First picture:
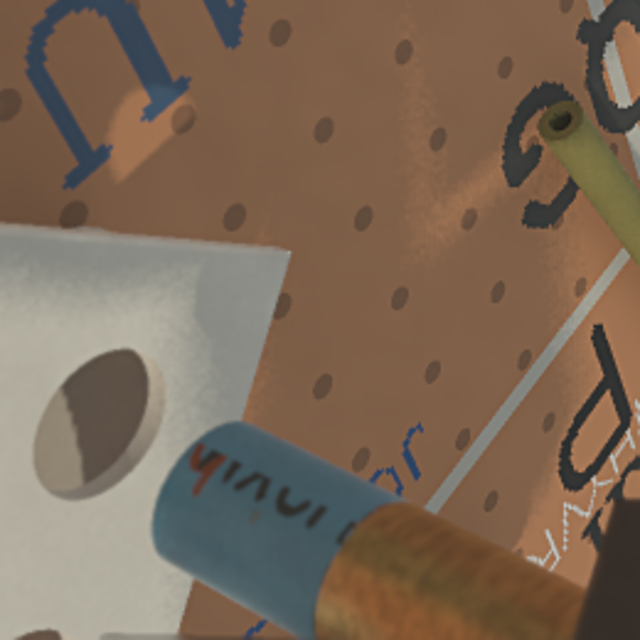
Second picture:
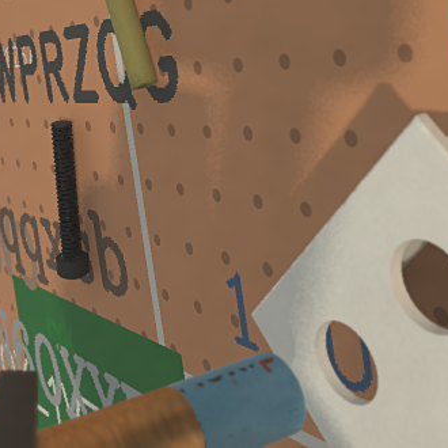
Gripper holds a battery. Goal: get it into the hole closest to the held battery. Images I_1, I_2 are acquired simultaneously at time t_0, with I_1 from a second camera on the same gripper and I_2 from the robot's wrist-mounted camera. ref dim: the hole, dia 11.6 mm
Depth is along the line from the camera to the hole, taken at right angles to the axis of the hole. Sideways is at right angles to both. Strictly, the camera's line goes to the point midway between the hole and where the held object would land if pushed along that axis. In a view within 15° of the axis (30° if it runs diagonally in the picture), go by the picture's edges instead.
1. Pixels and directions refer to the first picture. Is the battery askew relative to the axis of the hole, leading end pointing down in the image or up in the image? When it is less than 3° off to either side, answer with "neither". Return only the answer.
neither

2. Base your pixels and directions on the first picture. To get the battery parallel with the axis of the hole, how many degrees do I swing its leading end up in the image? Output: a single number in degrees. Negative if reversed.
-1

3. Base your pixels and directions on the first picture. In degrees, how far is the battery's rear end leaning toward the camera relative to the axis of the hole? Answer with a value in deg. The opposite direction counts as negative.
-2

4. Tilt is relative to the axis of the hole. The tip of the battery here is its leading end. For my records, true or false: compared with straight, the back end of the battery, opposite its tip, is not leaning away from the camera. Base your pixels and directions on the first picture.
False

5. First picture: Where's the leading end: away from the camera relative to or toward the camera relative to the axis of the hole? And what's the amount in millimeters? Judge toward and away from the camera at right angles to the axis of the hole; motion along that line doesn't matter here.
0.0 mm
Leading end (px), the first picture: (208, 491)
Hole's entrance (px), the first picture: (102, 424)
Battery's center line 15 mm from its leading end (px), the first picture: (363, 573)
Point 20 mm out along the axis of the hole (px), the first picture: (290, 515)
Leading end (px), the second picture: (279, 391)
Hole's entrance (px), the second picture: (345, 362)
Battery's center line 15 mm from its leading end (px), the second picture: (184, 428)
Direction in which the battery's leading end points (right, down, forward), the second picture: [0.88, -0.12, 0.46]
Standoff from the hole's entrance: 12.5 mm
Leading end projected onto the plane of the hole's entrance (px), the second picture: (349, 362)
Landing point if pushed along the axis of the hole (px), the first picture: (95, 435)

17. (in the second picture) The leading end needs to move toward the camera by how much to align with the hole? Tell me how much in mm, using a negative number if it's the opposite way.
-0.9

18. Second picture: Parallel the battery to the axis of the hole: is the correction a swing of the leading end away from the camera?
No

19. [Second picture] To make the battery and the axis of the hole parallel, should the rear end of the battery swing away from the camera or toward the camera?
Away
